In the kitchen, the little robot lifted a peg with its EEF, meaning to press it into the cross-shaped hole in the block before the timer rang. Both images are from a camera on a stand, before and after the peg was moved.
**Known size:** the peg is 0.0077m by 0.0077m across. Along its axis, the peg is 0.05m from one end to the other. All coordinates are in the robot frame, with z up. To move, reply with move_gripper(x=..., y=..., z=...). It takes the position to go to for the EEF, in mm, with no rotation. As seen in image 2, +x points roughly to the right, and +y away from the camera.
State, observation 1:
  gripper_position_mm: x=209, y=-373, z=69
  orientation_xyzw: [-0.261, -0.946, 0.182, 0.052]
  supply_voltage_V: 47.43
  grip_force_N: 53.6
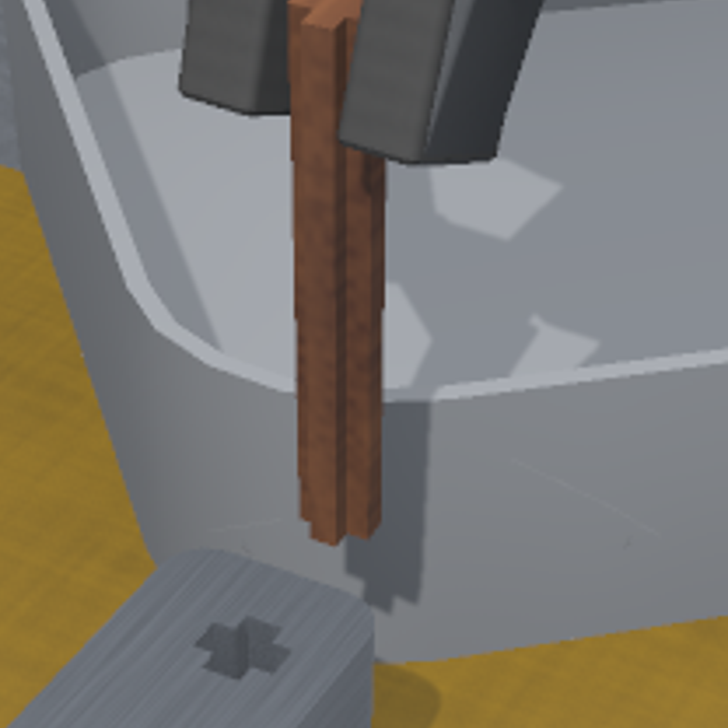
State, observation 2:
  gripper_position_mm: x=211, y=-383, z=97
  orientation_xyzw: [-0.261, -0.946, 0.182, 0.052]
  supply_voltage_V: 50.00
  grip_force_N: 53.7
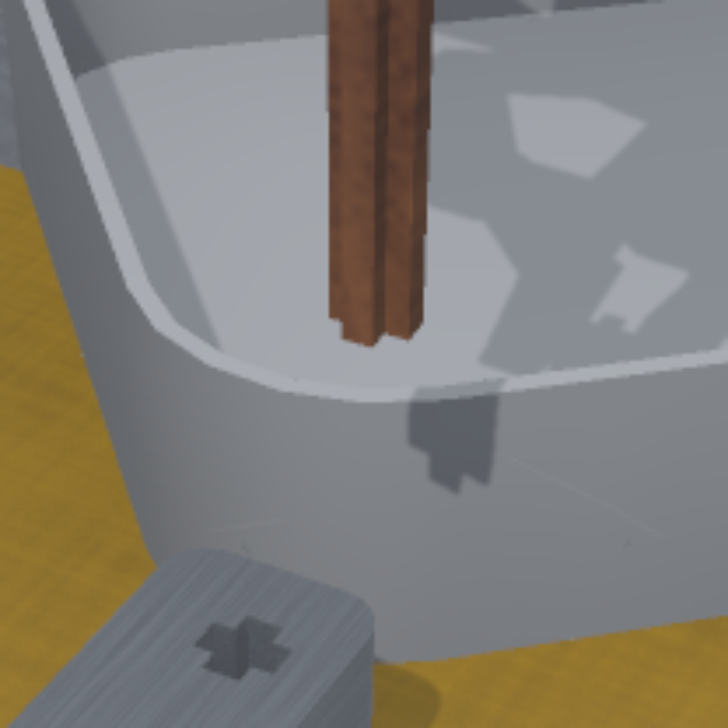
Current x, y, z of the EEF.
x=211, y=-383, z=97
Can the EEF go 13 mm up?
move_gripper(x=211, y=-383, z=110)
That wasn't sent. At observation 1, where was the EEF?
x=209, y=-373, z=69
